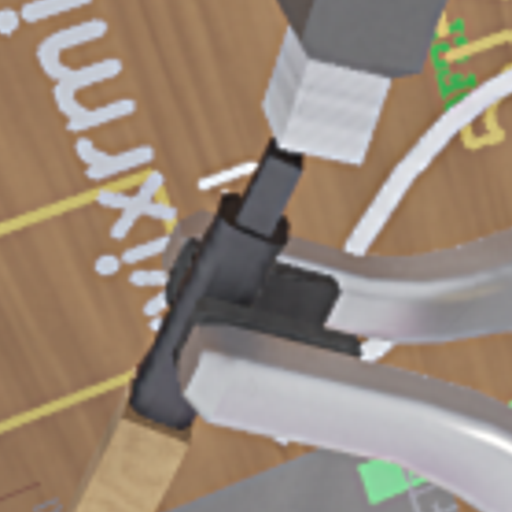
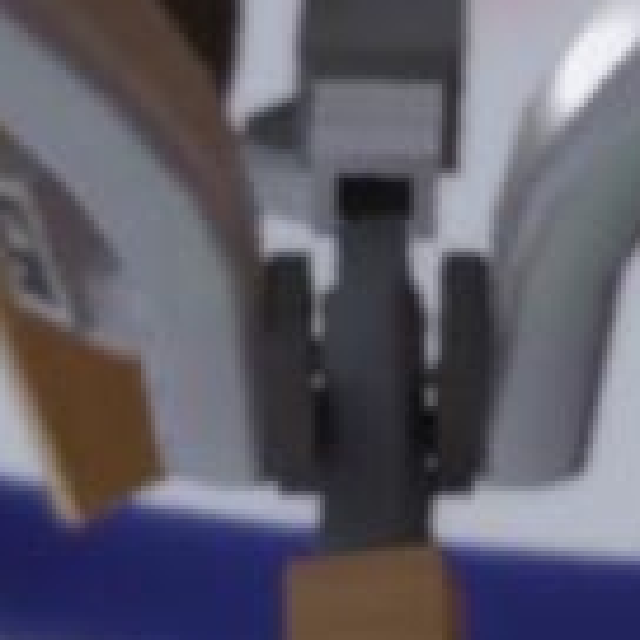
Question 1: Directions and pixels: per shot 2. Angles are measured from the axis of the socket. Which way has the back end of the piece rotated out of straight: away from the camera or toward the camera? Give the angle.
Away from the camera, 7°
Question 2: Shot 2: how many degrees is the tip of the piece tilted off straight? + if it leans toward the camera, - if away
+7°
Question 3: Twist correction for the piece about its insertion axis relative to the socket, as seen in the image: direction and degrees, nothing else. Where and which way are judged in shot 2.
clockwise 13°
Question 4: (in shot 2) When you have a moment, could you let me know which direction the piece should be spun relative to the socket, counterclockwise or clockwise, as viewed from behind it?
Clockwise
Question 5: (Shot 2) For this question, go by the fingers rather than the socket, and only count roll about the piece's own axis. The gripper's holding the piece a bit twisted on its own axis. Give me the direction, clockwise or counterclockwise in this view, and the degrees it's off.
Counterclockwise, 13°
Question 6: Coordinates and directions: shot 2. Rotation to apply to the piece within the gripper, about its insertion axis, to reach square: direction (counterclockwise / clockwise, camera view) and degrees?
clockwise, 13°
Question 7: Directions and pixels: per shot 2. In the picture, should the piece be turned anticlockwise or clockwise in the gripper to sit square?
clockwise
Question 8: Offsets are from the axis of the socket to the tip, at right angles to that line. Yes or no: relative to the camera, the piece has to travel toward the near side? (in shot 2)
Yes
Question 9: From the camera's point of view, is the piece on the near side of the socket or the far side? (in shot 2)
The far side.
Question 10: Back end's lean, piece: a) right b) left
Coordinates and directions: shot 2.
a
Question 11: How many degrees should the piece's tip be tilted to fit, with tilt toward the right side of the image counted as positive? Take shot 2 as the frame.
3°
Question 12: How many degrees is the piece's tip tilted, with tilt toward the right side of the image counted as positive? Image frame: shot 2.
-3°
